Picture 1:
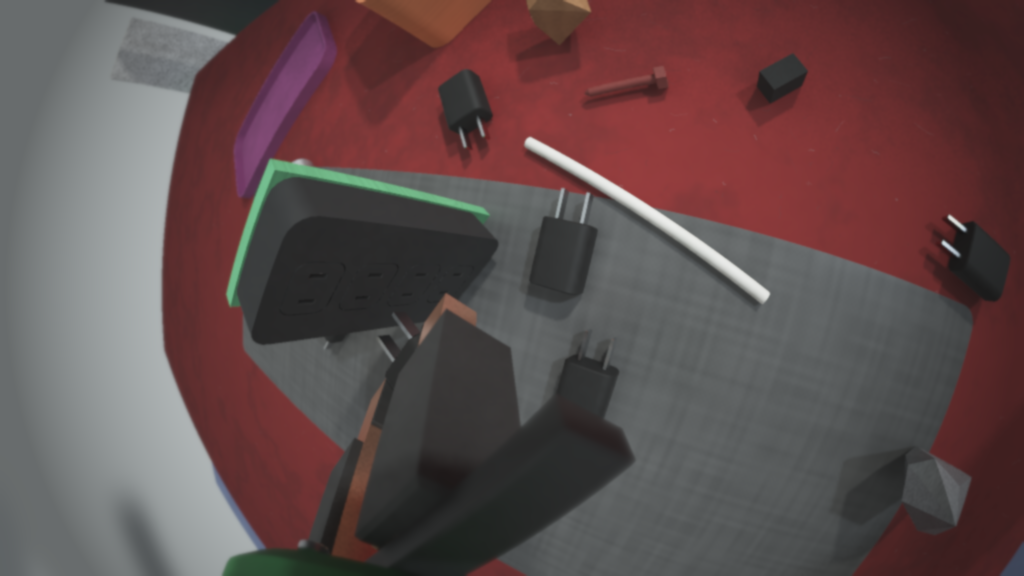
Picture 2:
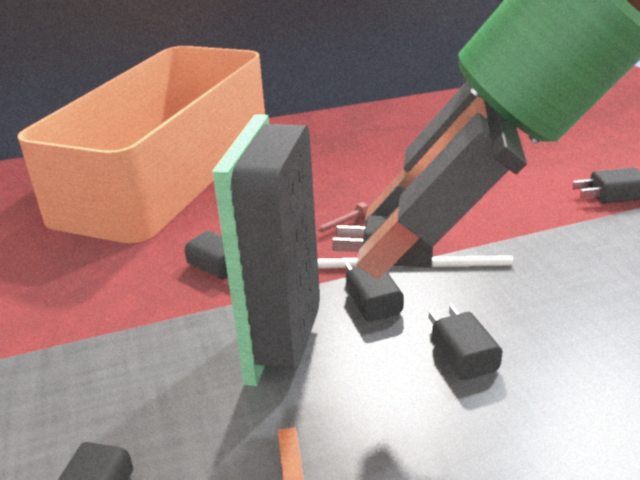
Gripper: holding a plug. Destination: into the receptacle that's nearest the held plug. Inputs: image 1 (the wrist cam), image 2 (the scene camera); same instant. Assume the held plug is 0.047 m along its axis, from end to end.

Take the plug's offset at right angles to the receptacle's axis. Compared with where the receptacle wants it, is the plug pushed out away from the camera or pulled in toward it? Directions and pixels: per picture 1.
Pushed out
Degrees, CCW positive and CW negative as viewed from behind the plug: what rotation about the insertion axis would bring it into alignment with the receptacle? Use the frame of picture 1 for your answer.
4°
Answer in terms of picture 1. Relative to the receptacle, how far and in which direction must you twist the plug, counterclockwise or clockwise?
Twist it 4° counterclockwise.
